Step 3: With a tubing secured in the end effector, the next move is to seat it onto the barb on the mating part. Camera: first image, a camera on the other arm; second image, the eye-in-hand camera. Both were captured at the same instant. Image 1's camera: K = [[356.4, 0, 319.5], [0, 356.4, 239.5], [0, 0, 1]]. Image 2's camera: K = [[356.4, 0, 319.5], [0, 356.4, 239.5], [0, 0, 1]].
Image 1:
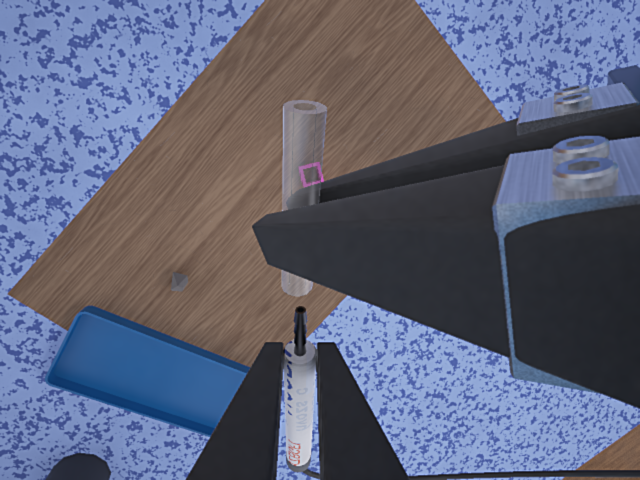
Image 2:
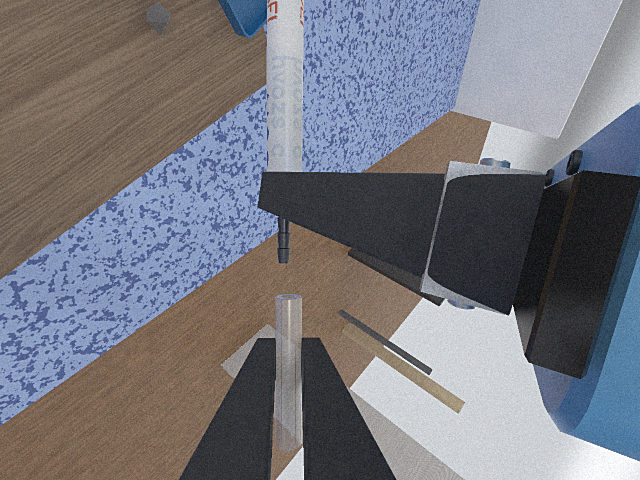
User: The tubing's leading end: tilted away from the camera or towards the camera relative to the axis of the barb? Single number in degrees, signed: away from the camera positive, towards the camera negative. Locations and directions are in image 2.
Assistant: 2

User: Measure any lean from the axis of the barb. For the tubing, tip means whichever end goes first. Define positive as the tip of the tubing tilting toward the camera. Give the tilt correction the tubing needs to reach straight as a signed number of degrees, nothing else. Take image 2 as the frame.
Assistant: 2

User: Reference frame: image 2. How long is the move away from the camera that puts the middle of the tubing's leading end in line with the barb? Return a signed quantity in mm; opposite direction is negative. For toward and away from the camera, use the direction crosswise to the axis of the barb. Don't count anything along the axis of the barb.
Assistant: -0.3

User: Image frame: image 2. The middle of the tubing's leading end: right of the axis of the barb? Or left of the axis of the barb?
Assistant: Right

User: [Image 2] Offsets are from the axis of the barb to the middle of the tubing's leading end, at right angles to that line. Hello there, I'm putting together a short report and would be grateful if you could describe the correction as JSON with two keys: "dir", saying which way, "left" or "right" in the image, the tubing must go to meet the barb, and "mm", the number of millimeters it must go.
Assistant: {"dir": "left", "mm": 1.8}
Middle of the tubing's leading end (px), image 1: [296, 285]
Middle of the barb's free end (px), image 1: [300, 309]
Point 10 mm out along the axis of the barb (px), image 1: [300, 286]
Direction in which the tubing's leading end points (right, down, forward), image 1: [-0.07, 0.79, 0.61]
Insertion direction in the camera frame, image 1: [-0.04, 0.81, 0.59]
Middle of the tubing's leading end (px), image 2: [288, 296]
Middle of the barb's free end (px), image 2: [283, 262]
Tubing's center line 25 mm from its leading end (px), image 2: [288, 367]
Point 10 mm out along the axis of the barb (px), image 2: [283, 291]
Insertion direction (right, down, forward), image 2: [0.02, -1.00, -0.08]
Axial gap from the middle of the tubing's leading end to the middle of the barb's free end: 11.7 mm
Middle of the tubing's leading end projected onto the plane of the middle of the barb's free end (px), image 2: [288, 262]
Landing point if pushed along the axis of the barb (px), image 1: [296, 313]
